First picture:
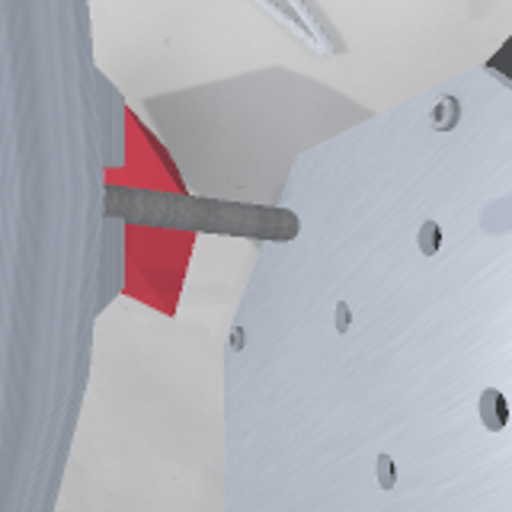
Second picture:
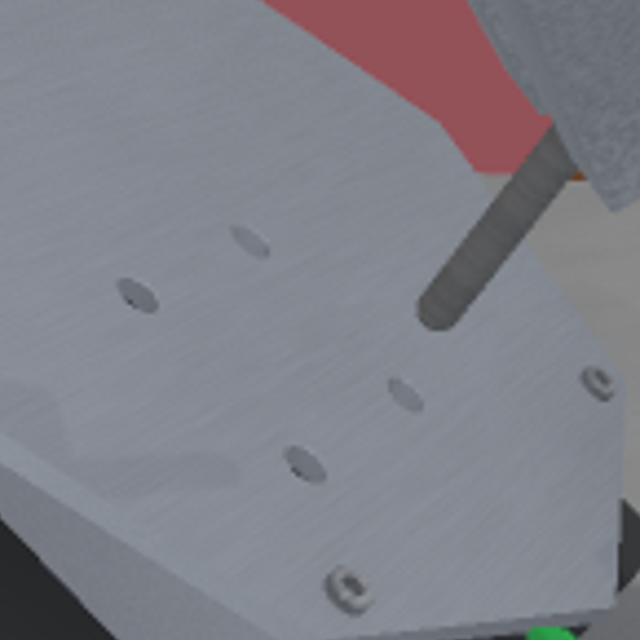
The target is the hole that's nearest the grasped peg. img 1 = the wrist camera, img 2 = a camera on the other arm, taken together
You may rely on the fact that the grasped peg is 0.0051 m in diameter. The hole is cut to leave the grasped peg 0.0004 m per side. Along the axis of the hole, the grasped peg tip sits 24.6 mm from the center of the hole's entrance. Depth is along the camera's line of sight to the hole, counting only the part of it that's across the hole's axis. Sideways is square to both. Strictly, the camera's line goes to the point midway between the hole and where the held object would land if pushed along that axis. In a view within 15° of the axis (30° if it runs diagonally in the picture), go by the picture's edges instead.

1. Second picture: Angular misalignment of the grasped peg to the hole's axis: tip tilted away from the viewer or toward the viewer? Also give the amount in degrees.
away, 6°

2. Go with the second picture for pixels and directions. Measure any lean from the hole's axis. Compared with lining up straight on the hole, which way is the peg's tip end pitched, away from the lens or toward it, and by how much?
Away from the lens, 6°

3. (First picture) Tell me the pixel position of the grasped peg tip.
(296, 226)

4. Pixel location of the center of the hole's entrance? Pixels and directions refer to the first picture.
(428, 237)

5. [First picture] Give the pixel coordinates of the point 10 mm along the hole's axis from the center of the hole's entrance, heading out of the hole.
(376, 233)

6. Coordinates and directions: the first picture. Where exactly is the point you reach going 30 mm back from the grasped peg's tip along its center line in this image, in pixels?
(115, 203)

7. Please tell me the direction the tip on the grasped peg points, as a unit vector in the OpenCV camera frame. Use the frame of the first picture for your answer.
[0.89, 0.12, 0.44]

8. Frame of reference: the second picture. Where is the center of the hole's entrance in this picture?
(307, 463)

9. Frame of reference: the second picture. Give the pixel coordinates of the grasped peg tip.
(427, 323)

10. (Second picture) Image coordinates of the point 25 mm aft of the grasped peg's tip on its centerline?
(547, 168)

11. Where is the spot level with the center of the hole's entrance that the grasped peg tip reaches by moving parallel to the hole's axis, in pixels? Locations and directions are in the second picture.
(305, 464)

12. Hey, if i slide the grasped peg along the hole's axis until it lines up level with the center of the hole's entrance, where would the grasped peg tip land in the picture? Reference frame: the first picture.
(429, 237)
